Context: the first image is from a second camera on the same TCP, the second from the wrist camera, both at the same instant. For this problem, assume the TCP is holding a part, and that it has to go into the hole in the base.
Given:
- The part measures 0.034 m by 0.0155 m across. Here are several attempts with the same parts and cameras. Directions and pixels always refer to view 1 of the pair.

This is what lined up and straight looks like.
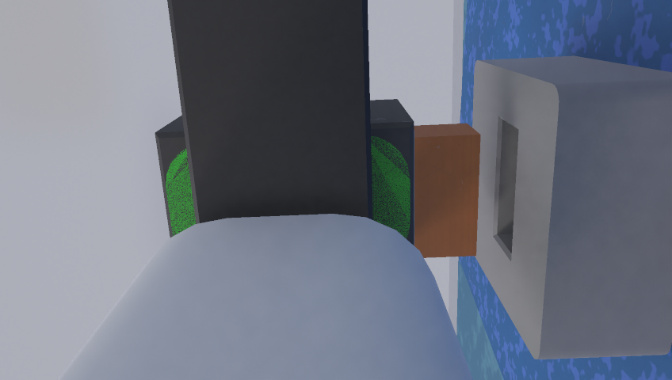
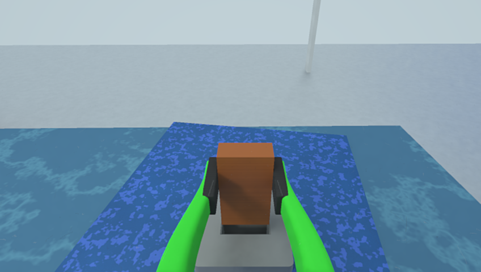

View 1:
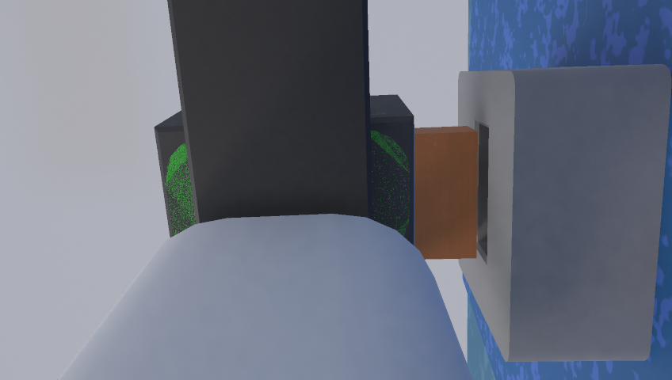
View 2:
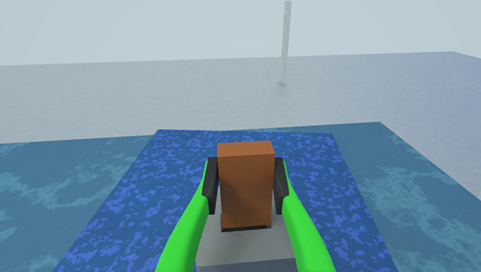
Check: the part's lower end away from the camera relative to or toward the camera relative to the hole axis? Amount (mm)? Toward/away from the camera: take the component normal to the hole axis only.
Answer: 0.0 mm
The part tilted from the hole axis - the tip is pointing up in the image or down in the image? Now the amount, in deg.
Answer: 0 degrees
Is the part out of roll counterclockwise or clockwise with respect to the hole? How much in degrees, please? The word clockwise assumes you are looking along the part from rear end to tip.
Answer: 0 degrees
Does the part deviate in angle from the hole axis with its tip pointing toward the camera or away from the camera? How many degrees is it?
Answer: 0 degrees
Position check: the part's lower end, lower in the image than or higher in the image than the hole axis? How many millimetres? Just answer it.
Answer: 0.0 mm
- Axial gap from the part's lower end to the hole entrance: 2.4 mm

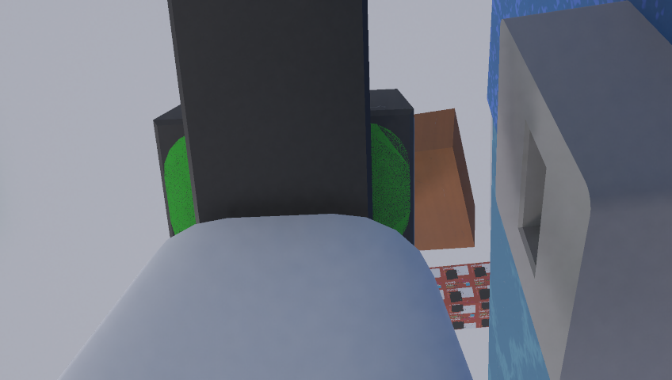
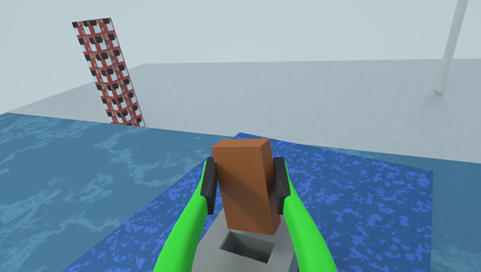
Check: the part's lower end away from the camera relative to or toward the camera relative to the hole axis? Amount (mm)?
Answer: 2.0 mm away
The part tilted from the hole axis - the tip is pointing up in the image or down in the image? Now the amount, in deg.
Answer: 1 degree down
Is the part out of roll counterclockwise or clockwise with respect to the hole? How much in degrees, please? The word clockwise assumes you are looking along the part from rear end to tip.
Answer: 0 degrees
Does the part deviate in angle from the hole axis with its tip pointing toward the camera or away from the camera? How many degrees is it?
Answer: 13 degrees toward
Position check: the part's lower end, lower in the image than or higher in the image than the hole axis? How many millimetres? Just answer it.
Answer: 7.3 mm higher
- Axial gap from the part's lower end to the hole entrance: 14.9 mm
